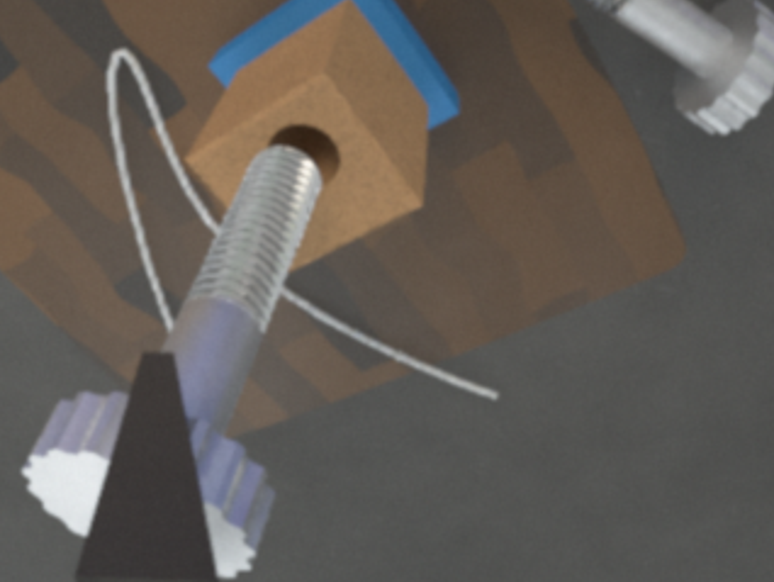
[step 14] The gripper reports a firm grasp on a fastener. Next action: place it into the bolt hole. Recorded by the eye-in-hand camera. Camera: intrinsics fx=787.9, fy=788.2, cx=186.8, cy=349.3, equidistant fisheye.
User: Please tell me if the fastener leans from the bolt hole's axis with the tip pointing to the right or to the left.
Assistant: Right
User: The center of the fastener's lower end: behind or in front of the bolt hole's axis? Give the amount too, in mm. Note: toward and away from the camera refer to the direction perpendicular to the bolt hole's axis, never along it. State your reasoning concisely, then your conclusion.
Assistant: Tip at [286, 173], bolt hole at [302, 157]
Gap along the axis ≈ 5.6 mm
Pushed straight in, it lands at [290, 161]
Its miss has a component of 8.0 px away from the viewer
Scale that way ≈ 3.85 px/mm
Offset = 8.0 / 3.85 = 2.1 mm
Answer: 2.1 mm behind
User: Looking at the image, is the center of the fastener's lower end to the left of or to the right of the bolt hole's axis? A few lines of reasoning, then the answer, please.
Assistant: Tip at [286, 173], bolt hole at [302, 157]
Gap along the axis ≈ 5.6 mm
Pushed straight in, it lands at [290, 161]
Its miss has a component of 10.0 px to the left
Scale that way ≈ 4.51 px/mm
Offset = 10.0 / 4.51 = 2.2 mm
Answer: Left
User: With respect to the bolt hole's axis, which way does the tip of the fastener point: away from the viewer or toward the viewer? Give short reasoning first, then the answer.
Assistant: If it were straight, the fastener would be seen about 32° from end-on
It's seen about 42° from end-on
Its back end leans 42 - 32 = 10° away from the viewer, so its tip points toward the viewer
Answer: Toward
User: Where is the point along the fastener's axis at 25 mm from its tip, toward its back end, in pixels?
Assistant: [253, 251]
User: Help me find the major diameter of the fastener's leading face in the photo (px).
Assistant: 67
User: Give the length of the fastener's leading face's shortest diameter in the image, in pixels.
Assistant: 49
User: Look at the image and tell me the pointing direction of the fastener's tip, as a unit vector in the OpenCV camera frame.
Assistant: [0.35, -0.76, 0.56]
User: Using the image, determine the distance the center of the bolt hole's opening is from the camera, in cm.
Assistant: 17.6 cm
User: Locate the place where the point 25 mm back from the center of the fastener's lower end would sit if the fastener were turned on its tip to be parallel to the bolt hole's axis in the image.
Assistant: [263, 237]
